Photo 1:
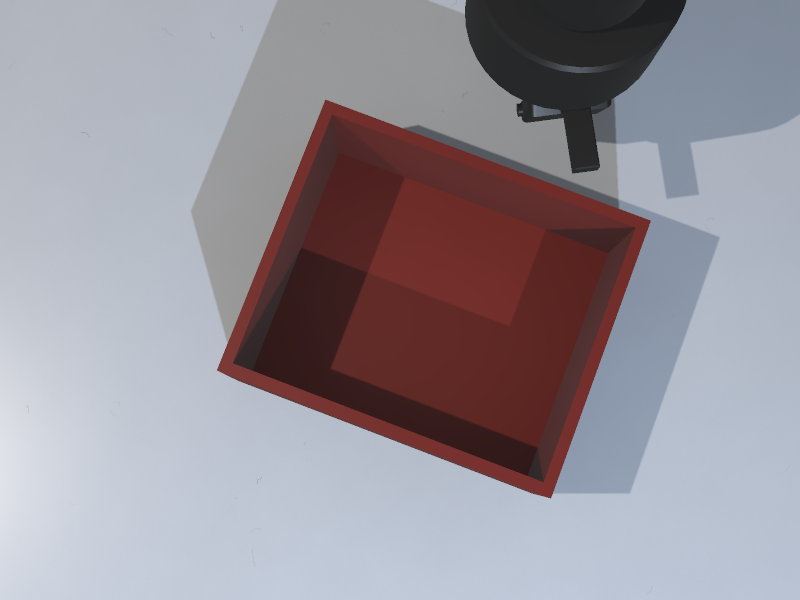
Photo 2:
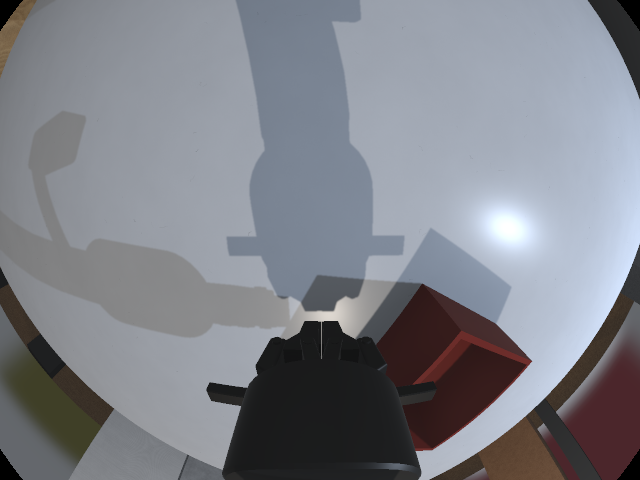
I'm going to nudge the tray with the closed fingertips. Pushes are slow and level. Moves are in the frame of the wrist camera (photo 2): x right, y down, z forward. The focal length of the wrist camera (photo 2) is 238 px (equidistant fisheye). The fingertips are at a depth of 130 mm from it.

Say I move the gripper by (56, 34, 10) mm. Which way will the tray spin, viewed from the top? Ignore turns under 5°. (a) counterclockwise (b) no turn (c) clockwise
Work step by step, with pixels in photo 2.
The push goes from (321, 337) to (403, 371).
In photo 2, it goes mostly right.
The center of mass is at (429, 378).
The push's line passes through the center of mass.
Pushing right, through the center of mass, slides it with almost no turn.
Answer: b

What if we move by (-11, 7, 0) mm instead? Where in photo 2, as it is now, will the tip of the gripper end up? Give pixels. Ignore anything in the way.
(302, 348)

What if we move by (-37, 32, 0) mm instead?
(263, 378)
